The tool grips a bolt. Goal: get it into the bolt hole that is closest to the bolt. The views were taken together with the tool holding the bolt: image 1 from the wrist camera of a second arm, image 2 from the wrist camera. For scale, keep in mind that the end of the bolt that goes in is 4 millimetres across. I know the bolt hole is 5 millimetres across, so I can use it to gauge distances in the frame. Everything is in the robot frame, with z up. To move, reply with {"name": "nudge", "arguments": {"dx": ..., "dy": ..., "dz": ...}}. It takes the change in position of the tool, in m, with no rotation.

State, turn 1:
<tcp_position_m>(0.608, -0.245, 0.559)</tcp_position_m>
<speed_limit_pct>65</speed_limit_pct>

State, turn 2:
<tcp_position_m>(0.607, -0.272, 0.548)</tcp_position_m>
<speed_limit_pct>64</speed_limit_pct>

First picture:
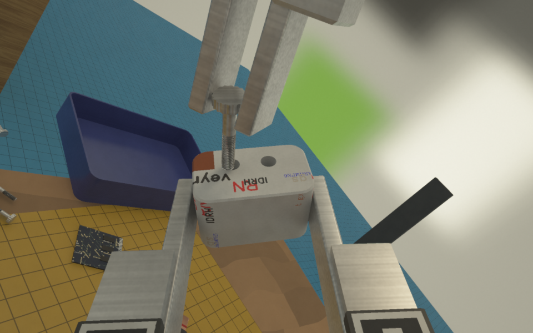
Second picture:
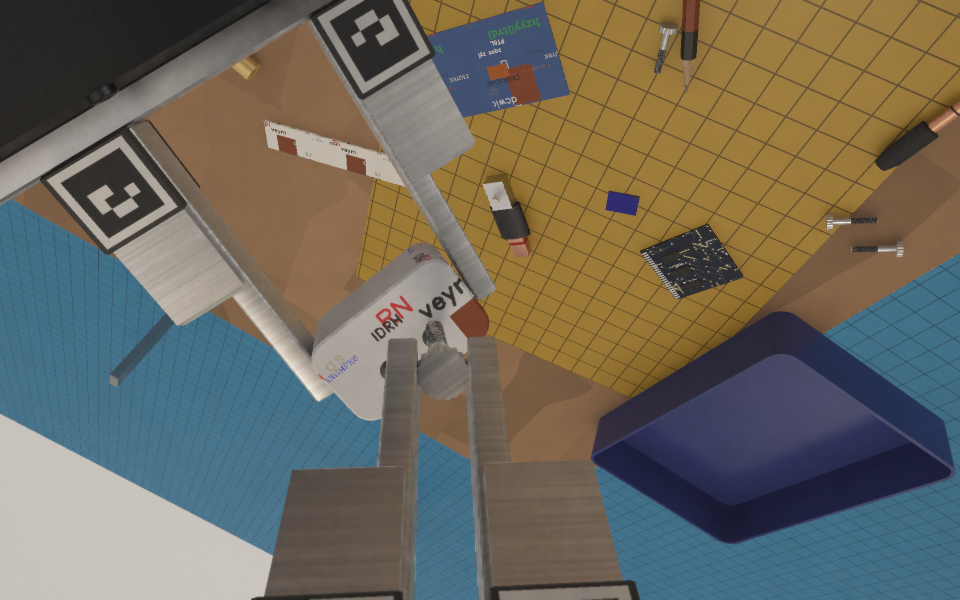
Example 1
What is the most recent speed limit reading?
64%
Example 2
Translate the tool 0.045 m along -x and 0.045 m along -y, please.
{"name": "nudge", "arguments": {"dx": -0.045, "dy": -0.045, "dz": 0.000}}
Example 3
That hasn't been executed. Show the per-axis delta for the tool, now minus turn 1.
(-0.001, -0.027, -0.011)
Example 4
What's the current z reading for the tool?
0.548 m
